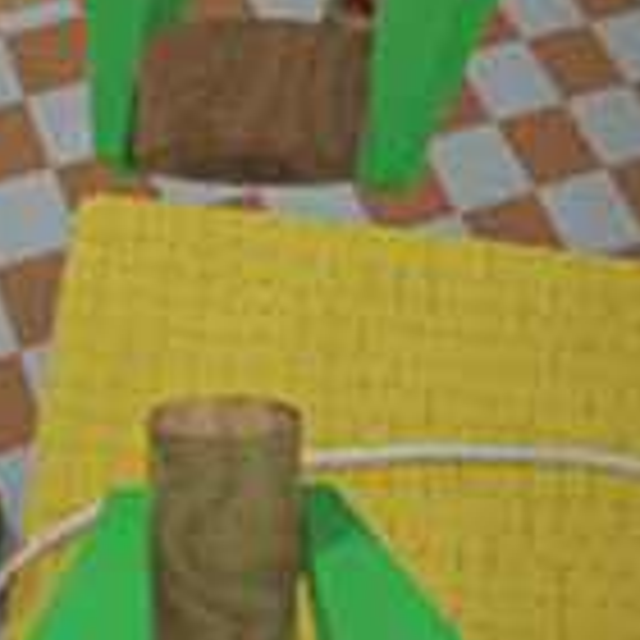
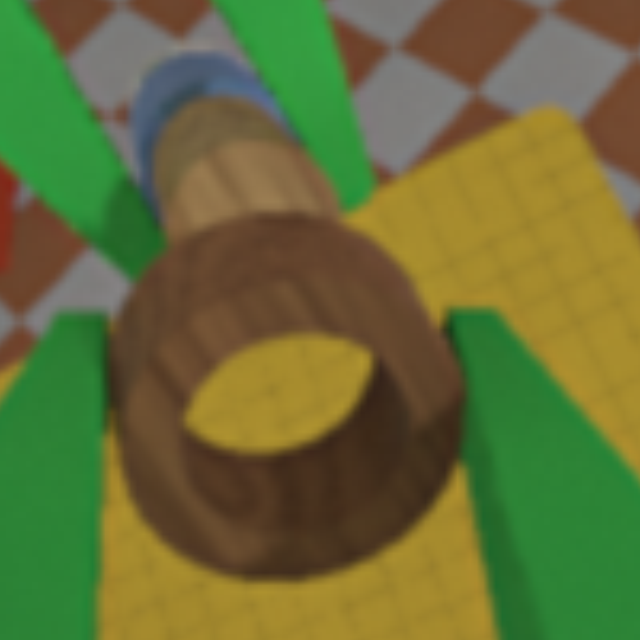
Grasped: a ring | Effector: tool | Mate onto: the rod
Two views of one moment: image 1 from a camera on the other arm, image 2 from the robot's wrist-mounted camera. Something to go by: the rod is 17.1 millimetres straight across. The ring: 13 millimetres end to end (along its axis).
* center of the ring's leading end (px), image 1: (258, 168)
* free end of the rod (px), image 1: (224, 415)
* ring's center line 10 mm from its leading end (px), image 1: (259, 79)
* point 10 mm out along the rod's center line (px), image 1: (223, 324)
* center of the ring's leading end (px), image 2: (268, 359)
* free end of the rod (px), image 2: (255, 228)
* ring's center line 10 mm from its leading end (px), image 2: (289, 419)
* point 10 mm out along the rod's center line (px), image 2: (264, 247)
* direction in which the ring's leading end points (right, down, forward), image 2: [-0.13, -0.31, 0.94]
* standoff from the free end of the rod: 26.2 mm
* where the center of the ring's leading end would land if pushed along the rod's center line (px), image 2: (242, 292)
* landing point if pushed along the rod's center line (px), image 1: (259, 402)

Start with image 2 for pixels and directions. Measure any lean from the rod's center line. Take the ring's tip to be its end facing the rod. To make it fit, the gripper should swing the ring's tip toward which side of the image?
Right

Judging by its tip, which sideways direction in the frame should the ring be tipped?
Right

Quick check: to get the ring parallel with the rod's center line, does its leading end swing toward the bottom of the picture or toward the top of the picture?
down

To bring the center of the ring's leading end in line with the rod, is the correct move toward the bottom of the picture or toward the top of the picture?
up

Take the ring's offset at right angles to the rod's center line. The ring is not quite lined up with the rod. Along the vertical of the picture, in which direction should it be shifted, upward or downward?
Upward
